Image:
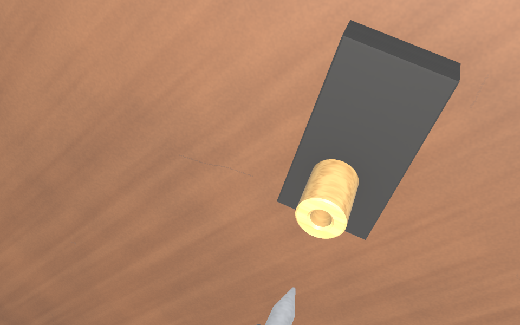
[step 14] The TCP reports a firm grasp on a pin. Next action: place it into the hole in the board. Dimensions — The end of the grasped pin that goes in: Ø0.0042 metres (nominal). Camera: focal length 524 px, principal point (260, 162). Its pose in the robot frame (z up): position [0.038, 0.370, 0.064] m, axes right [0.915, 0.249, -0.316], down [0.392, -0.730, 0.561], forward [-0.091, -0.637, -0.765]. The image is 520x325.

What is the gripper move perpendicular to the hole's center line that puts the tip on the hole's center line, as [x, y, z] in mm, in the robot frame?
[0.1, 3.2, 0.0]
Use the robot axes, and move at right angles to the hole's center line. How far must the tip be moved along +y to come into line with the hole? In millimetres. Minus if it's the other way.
3
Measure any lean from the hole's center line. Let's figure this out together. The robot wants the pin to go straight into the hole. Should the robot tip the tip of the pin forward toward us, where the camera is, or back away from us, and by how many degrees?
Forward toward us, 4.3 degrees.
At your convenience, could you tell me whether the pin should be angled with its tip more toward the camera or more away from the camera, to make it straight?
Toward
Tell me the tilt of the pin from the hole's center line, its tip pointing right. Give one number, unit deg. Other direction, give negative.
2.5
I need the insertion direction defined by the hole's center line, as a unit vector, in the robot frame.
[0.00, 0.00, -1.00]
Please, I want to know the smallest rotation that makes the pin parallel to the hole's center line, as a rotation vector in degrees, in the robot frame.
[4, 3, 0]
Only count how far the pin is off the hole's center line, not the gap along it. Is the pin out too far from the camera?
Yes
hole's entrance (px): (320, 220)
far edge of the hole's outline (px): (317, 227)
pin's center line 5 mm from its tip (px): (285, 307)
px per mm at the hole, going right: 4.8
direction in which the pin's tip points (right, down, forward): [0.34, -0.49, 0.80]
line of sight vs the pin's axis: 46.6°
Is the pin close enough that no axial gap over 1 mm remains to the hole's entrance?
no
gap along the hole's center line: 17 mm
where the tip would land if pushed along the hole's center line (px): (314, 229)
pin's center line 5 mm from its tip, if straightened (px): (286, 309)
